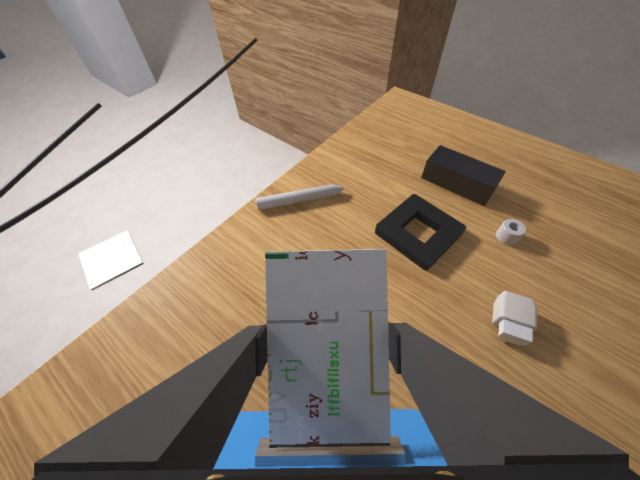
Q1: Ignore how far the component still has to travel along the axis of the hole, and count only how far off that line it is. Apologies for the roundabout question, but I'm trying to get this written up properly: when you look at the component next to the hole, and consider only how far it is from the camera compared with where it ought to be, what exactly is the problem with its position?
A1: It's too close to the camera
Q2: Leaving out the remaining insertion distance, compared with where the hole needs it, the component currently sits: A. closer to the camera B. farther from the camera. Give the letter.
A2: A
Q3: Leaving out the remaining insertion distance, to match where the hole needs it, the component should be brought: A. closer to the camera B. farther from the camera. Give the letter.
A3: B
